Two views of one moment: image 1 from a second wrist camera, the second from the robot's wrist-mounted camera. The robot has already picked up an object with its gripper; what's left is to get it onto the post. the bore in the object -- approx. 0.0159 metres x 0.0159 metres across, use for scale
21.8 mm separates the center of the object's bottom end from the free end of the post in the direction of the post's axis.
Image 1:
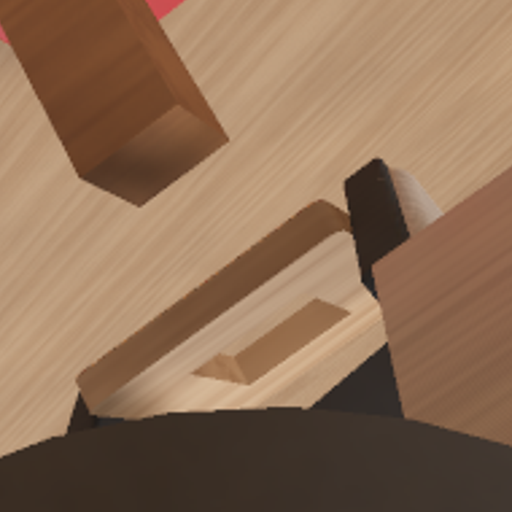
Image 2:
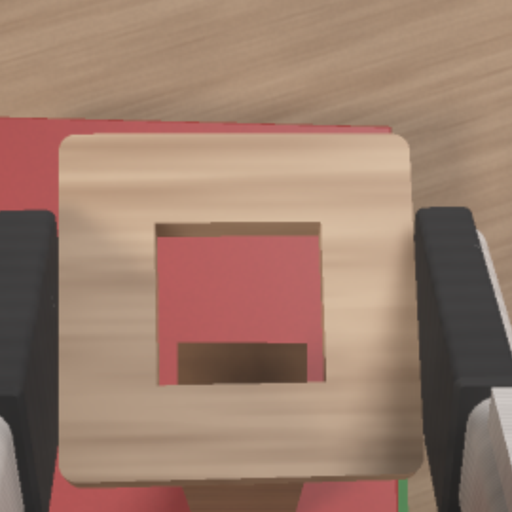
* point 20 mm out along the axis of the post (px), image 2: x=241, y=365
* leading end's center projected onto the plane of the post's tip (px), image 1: x=176, y=168
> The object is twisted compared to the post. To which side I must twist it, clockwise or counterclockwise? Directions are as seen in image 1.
Clockwise
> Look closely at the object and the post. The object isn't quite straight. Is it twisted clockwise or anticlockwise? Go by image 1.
anticlockwise
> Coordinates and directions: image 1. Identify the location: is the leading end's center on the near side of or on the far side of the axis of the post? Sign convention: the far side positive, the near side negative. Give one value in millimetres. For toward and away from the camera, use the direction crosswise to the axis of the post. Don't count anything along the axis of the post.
5
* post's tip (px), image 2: x=242, y=405
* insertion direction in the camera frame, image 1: [-0.47, -0.77, 0.43]
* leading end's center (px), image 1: x=257, y=311
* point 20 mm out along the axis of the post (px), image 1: x=233, y=292
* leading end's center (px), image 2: x=240, y=314
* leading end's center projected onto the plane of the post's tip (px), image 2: x=241, y=365
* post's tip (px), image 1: x=157, y=158
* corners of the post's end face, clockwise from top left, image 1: x=79, y=178, x=177, y=104, x=230, y=140, x=139, y=207
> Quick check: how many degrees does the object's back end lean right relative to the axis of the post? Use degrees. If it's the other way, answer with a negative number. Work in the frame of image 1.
0
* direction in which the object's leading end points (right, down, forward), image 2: [-0.09, 0.18, 0.98]
